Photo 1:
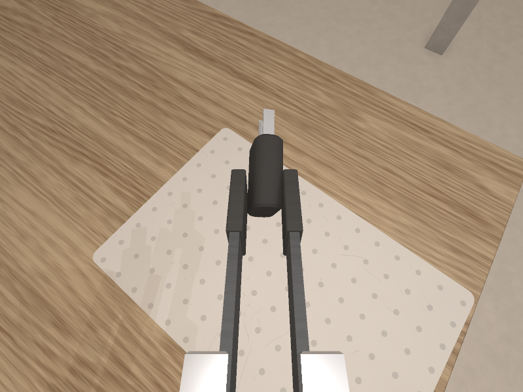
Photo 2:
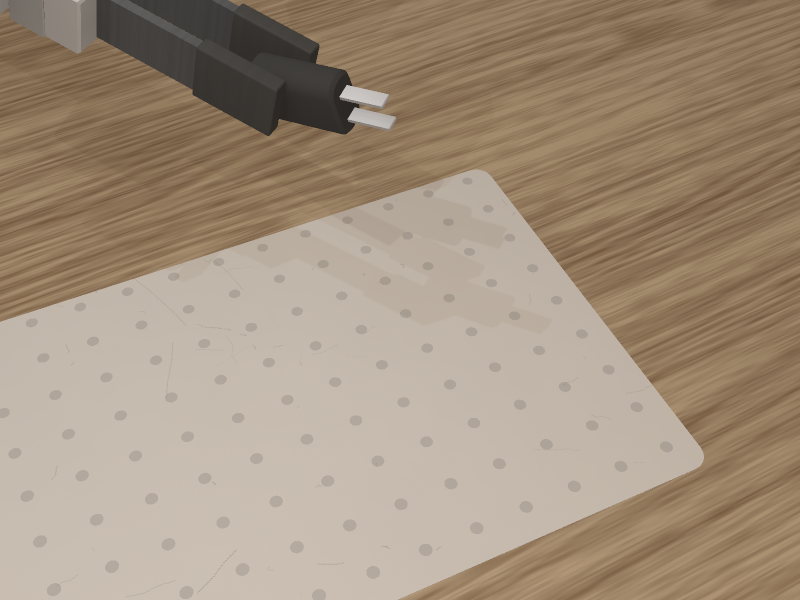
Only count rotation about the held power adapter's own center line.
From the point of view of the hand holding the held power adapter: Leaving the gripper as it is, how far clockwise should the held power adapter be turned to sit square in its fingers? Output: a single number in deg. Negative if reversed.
-13
